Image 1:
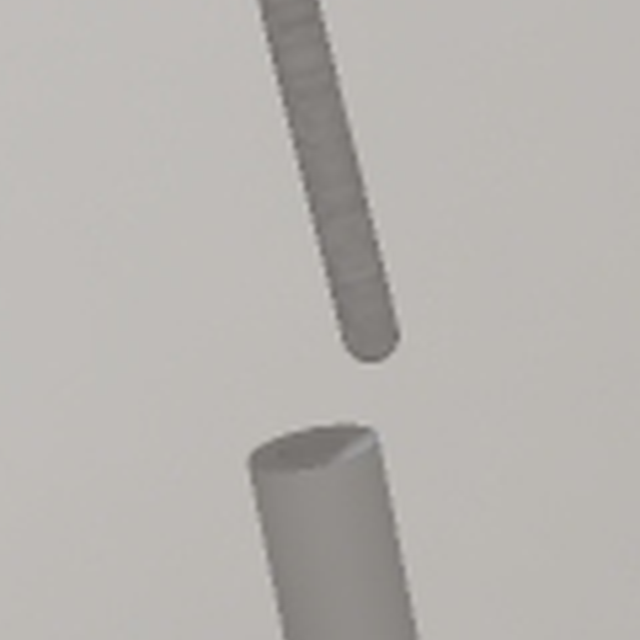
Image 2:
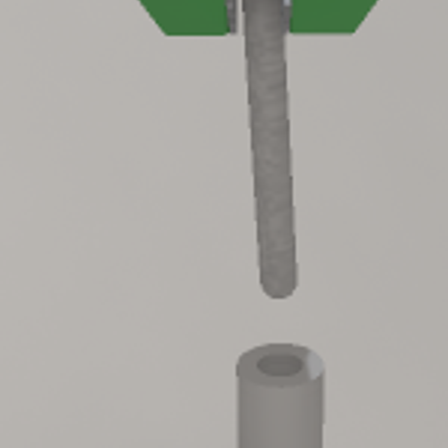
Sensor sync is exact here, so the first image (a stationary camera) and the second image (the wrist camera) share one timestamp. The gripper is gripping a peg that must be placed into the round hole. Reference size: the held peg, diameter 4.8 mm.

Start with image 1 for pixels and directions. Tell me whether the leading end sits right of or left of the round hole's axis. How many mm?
Right, 7 mm
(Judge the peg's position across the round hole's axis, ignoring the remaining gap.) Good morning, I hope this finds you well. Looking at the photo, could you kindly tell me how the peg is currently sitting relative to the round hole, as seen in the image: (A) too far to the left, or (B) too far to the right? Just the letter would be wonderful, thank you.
B
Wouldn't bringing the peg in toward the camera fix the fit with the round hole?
Yes
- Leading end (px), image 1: (377, 361)
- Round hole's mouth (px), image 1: (312, 447)
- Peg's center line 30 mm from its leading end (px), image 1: (291, 12)
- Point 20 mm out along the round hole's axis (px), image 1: (264, 210)
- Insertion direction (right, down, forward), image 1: [0.19, 0.94, 0.27]
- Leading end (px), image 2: (279, 296)
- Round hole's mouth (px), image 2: (280, 364)
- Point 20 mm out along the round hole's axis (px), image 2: (279, 216)
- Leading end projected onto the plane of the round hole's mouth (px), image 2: (279, 317)
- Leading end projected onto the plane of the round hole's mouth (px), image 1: (384, 396)
